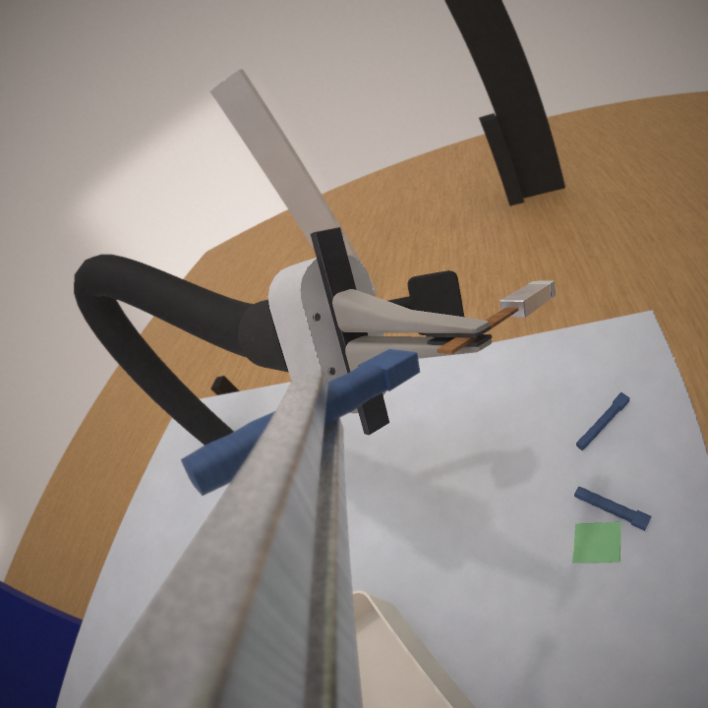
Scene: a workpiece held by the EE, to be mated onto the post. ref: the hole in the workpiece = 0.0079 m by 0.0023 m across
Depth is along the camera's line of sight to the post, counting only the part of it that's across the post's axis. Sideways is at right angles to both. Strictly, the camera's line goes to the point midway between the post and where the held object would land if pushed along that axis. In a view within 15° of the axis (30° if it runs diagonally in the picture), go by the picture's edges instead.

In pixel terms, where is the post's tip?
[444, 351]
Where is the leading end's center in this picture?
[404, 360]
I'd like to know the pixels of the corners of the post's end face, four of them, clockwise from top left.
[436, 349], [451, 350], [452, 354], [437, 353]
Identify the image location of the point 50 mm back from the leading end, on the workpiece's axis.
[288, 425]
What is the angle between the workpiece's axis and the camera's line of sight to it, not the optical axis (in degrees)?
46°
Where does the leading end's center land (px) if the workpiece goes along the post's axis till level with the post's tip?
[445, 337]
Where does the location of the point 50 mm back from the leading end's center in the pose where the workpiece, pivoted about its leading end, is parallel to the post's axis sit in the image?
[288, 425]
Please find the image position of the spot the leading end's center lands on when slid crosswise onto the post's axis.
[404, 376]
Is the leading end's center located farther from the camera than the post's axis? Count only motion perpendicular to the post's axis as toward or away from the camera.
No
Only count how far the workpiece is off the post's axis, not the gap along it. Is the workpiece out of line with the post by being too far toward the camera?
Yes
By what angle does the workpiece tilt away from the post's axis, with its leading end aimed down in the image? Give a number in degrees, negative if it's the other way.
0
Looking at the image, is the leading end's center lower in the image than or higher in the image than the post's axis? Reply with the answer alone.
Higher
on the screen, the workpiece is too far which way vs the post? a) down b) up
b
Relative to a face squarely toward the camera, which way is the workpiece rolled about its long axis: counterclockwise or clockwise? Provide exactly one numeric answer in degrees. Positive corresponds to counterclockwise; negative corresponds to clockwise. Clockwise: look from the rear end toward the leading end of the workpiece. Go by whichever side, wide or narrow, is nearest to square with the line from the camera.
-28
